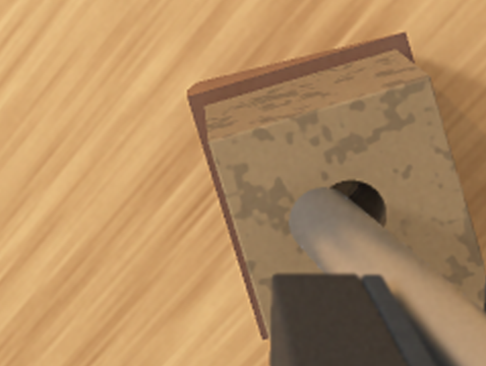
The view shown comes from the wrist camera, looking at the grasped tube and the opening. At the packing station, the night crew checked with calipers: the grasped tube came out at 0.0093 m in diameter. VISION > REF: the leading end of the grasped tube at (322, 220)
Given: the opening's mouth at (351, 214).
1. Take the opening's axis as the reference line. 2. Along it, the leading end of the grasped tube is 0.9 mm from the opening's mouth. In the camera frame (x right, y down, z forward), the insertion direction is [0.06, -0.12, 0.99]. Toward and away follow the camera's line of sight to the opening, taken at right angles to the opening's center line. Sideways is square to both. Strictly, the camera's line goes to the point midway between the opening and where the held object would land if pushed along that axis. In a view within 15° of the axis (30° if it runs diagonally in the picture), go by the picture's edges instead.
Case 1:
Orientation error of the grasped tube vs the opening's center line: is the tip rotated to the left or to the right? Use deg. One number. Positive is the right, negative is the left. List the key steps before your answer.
Tip at (322, 220)
30 mm back along its center line: (397, 292)
If it were straight, that would be at (352, 292)
The difference has a component of 41.0 px to the right
At about 8.97 px/mm, that's 41.0 / 8.97 = 4.6 mm
Its tail end leans asin(4.6 / 30) = 9° that way, so its tip points to the left
Answer: -9
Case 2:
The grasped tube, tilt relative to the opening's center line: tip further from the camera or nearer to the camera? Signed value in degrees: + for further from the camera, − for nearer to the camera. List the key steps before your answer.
If it were straight, the grasped tube would be seen about 17° from end-on
It's seen about 22° from end-on
Its tail end leans 22 - 17 = 5° further from the camera, so its tip points nearer to the camera
Answer: -5
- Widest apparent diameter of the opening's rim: 71 px
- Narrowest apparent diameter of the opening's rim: 68 px
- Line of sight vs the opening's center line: 17°
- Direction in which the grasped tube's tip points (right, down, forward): [-0.11, -0.12, 0.99]
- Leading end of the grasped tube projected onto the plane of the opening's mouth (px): (321, 218)
